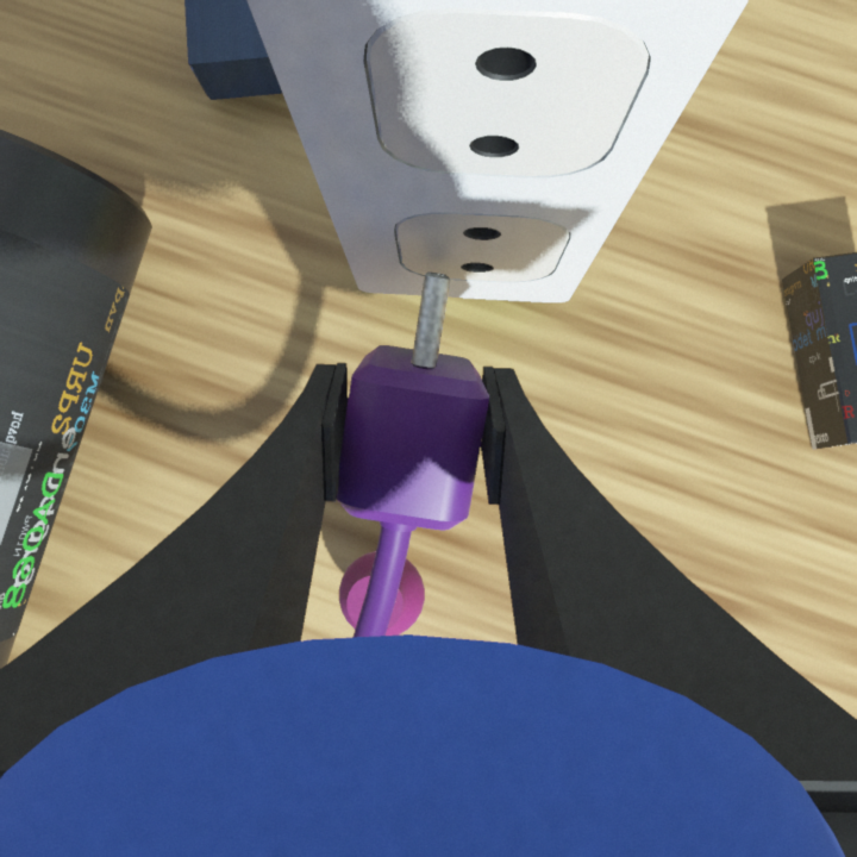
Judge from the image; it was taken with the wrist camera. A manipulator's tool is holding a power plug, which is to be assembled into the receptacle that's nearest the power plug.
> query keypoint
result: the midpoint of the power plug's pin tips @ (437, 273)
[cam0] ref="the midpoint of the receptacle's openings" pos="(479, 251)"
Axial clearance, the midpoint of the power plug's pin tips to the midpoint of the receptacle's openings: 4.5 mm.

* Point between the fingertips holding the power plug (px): (414, 398)
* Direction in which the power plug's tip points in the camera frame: [0.16, -0.97, -0.20]
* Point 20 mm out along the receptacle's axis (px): (473, 361)
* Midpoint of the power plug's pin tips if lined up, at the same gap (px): (478, 276)
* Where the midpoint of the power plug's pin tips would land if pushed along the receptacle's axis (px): (439, 249)
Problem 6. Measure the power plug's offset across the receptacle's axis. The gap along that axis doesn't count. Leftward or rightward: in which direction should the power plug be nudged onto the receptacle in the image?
Rightward
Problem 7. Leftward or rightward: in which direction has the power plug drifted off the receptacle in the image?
Leftward
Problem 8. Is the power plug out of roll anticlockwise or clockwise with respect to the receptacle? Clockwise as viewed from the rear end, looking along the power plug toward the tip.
Clockwise
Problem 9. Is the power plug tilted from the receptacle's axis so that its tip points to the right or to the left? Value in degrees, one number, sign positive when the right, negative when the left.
6
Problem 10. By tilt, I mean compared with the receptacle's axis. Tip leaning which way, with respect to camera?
Toward the camera.
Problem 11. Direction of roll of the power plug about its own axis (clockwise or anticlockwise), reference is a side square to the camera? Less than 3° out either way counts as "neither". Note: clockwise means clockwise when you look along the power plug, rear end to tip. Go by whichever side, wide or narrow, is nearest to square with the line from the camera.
neither
